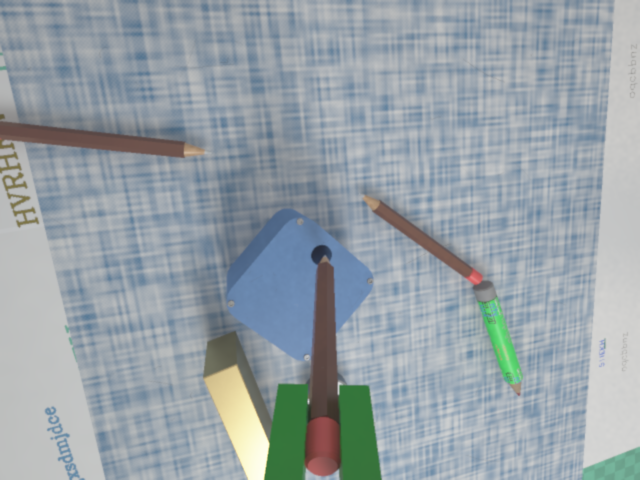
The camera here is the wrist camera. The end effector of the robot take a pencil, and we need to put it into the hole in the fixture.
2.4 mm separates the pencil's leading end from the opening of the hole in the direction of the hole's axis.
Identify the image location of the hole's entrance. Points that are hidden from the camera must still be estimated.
(321, 255)

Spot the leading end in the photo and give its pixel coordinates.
(324, 256)

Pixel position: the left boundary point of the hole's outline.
(311, 255)

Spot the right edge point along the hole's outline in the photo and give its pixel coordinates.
(331, 254)

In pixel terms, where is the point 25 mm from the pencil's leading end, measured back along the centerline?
(324, 277)

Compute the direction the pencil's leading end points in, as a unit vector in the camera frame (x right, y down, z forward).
[0.02, -0.42, 0.91]

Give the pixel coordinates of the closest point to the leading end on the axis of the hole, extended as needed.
(322, 256)

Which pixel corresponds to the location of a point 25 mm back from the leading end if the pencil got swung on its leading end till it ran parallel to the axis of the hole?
(336, 266)

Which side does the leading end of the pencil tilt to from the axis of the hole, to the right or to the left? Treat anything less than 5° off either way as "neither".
right

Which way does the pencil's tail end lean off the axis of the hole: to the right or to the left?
left

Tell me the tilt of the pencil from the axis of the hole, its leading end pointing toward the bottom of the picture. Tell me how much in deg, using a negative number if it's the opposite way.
-14

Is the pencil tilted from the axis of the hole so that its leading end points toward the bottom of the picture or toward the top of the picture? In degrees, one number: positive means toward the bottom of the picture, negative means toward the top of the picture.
-14

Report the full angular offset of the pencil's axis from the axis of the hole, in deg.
20
